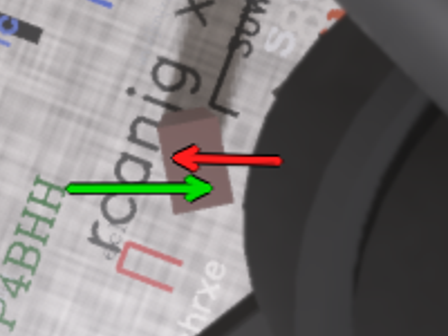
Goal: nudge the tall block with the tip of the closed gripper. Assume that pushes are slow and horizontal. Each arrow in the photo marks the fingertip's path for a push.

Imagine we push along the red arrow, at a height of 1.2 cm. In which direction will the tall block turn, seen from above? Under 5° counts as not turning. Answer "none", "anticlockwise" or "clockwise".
clockwise
